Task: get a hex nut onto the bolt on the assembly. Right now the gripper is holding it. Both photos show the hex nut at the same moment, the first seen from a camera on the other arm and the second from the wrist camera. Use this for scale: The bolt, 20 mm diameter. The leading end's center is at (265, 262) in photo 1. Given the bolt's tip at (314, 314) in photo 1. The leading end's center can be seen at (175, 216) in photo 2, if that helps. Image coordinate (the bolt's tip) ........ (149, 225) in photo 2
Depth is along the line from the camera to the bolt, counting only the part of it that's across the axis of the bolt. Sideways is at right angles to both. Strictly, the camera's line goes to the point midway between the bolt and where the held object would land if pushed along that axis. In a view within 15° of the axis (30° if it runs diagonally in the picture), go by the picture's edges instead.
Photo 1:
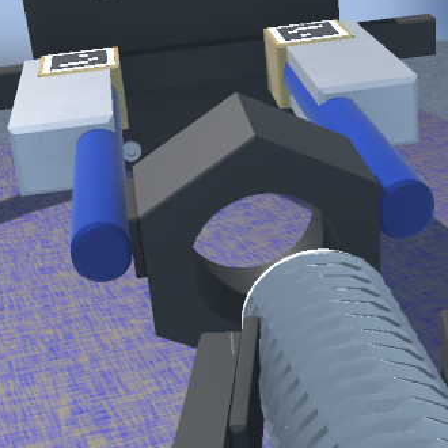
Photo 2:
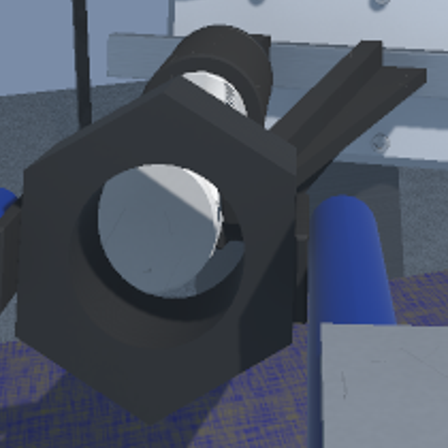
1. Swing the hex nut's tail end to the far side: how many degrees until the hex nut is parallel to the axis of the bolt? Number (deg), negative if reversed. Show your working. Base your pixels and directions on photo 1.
Leading end at (265, 262)
10 mm back along its center line: (253, 229)
If it were straight, that would be at (254, 232)
The difference has a component of 3.1 px to the near side
At about 6.24 px/mm, that's 3.1 / 6.24 = 0.5 mm
Its tail end leans asin(0.5 / 10) = 3° that way, so its leading end points to the far side
Answer: 3
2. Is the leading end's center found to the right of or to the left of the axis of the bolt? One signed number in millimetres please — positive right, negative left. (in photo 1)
-3.4
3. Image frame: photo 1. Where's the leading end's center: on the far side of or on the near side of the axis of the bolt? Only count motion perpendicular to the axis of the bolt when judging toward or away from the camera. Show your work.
Photo 1: leading end at (265, 262), bolt at (314, 314)
Photo 2: leading end at (175, 216), bolt at (149, 225)
Let g be the gap along the axis, d the offset away from photo 1's camera, and s the offset to the right in photo 1
s ≈ -3.4 mm
In photo 1 it looks 9.0 mm out along the axis: 0.53 g - 0.85 d - 0.02 s = 9.0
In photo 2 it looks -2.3 mm out along the axis: 0.33 g + 0.93 d + 0.15 s = -2.3
Solving: g = 8.8 mm, d = -5.0 mm
Answer: near side
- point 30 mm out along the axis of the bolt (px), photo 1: (274, 221)
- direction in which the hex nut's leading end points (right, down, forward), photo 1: [0.14, 0.44, -0.89]
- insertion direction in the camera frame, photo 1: [0.13, 0.40, -0.91]
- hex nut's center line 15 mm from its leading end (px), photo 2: (159, 250)
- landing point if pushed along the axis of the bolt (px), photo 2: (183, 196)
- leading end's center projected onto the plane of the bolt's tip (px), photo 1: (276, 292)
